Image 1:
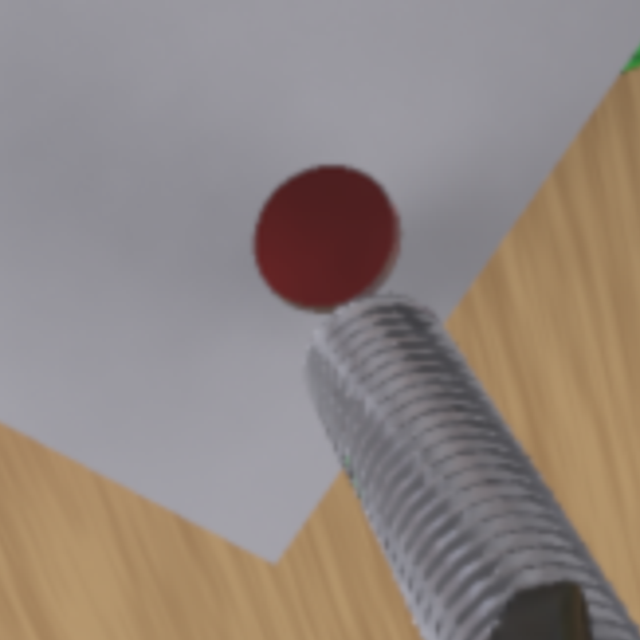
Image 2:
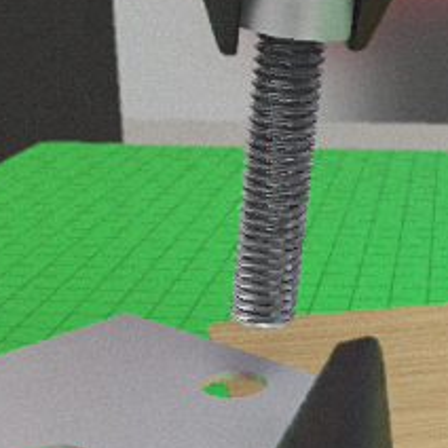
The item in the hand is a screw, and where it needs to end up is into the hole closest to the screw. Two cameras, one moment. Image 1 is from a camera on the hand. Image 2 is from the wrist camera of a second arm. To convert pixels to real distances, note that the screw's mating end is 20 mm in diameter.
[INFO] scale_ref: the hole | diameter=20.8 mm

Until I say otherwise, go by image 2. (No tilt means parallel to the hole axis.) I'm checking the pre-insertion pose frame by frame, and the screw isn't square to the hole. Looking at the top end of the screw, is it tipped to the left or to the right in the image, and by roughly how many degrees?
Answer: To the right, about 7°
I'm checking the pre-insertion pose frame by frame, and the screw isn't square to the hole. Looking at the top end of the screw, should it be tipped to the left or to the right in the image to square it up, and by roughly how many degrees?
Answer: To the left, about 7°
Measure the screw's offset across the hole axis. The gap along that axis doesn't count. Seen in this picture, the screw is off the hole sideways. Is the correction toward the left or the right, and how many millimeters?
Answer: Toward the left, 9.3 mm
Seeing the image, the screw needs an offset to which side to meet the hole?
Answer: The left
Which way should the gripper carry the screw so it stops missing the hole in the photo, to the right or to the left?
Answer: It should carry it to the left.
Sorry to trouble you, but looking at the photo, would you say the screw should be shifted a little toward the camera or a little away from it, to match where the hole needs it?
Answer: away
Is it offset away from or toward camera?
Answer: Toward
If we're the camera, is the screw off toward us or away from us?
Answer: toward us
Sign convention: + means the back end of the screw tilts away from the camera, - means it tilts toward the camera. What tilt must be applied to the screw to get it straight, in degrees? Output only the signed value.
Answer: +3
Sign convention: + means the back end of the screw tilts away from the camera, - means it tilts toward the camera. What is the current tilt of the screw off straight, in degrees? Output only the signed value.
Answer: -3
